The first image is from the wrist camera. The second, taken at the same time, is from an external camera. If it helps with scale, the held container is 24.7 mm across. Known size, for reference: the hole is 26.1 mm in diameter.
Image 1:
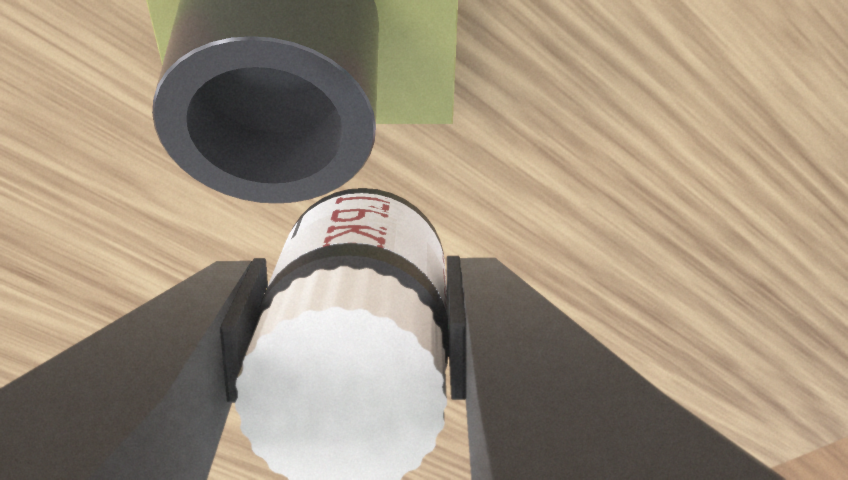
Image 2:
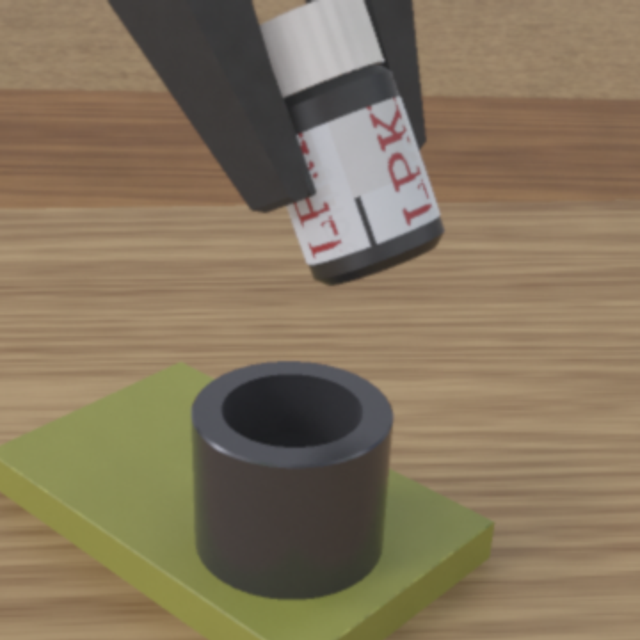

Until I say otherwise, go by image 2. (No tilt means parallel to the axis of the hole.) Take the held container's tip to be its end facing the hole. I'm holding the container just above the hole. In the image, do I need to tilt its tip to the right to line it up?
No
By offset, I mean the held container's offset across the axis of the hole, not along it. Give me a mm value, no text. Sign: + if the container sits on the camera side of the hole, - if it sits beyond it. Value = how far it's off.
-10
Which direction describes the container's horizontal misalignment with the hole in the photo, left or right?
Right
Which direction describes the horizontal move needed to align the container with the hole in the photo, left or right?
Left
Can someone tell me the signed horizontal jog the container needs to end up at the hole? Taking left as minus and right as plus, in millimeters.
-15 mm
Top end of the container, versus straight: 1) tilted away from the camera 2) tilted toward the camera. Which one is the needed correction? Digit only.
2
